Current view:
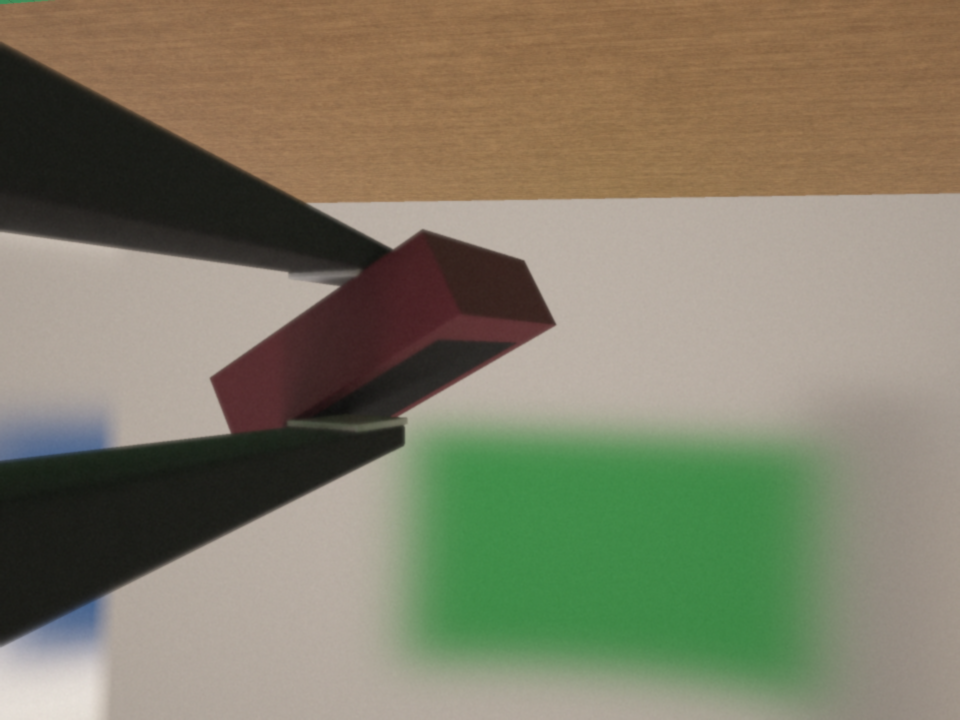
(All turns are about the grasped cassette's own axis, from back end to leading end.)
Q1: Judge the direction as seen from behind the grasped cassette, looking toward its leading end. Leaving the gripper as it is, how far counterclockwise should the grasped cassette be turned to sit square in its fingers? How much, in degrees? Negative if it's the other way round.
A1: -28
